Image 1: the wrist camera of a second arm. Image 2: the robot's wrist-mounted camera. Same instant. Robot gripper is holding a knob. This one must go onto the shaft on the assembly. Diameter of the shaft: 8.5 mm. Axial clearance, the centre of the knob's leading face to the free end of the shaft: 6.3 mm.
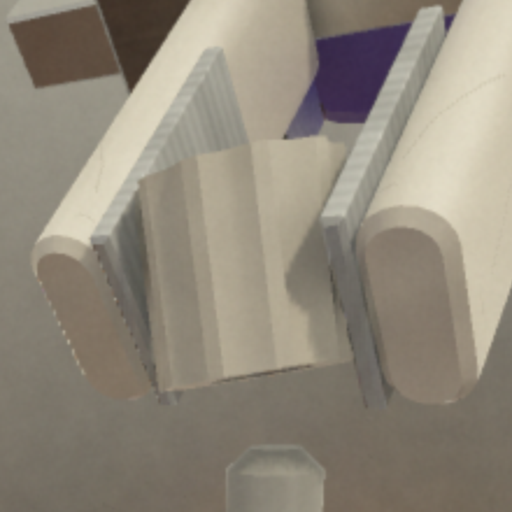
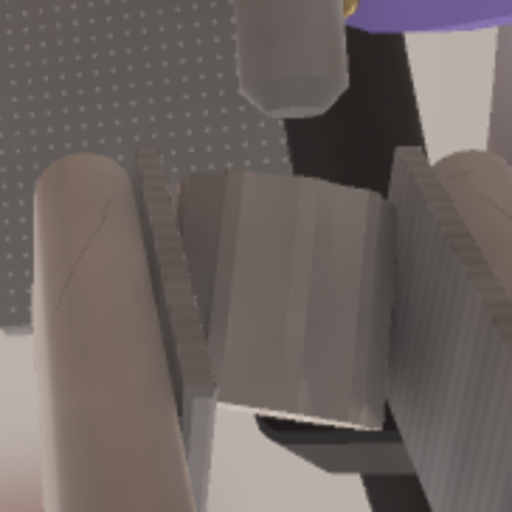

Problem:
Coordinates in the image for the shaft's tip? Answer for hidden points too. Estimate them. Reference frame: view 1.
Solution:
(275, 447)
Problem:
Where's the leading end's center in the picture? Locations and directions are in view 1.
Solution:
(260, 374)
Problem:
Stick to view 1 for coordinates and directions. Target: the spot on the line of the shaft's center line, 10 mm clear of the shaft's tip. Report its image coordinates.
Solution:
(279, 329)
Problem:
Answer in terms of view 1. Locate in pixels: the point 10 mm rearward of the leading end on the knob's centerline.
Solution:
(246, 253)
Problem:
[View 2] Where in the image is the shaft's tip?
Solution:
(295, 112)
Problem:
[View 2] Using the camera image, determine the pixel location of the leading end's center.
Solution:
(285, 195)
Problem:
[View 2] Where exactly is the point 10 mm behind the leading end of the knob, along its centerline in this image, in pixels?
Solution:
(272, 323)
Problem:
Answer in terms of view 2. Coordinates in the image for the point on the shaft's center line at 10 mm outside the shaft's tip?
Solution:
(303, 240)
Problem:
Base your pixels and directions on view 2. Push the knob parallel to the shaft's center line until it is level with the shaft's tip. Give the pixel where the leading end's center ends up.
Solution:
(280, 117)
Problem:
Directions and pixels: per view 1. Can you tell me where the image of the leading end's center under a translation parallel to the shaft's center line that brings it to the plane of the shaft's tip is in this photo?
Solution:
(258, 449)
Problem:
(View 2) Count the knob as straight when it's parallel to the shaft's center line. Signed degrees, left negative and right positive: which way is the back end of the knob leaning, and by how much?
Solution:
-9°
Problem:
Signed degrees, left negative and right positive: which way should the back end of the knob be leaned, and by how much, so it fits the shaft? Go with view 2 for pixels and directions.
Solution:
+9°
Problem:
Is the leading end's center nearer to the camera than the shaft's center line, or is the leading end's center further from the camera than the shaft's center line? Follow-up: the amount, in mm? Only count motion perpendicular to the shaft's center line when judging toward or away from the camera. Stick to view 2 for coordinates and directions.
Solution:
further, 2 mm
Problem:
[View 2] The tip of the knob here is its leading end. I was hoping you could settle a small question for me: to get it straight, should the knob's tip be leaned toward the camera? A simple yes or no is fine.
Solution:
Yes
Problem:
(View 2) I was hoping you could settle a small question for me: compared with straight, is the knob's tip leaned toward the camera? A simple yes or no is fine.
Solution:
No
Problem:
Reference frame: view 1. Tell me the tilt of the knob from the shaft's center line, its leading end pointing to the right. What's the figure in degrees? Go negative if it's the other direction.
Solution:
8
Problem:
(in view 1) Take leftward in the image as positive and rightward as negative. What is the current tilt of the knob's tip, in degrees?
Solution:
-8°
